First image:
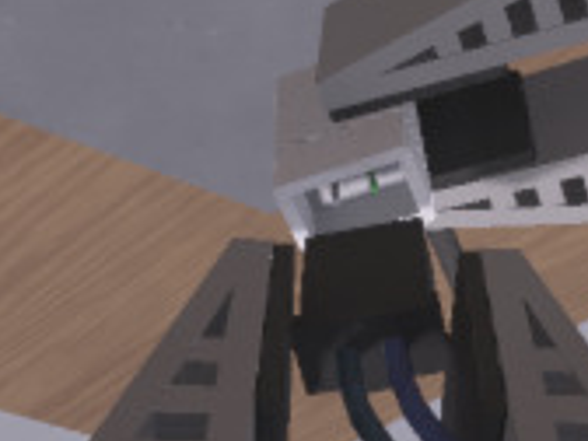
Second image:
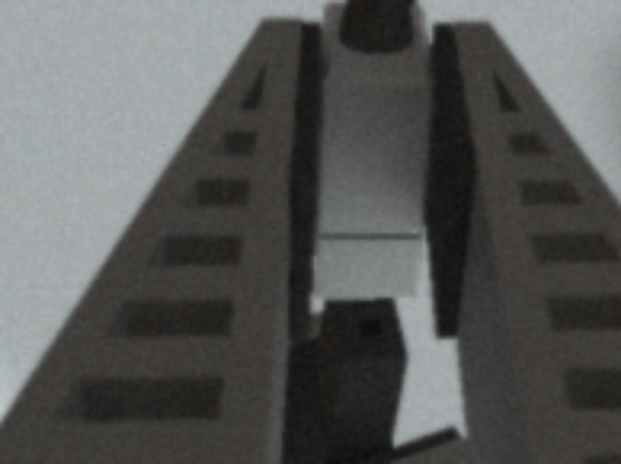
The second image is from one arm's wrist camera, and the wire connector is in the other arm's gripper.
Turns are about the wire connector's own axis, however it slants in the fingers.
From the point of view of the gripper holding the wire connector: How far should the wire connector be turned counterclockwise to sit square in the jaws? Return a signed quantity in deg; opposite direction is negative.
-15
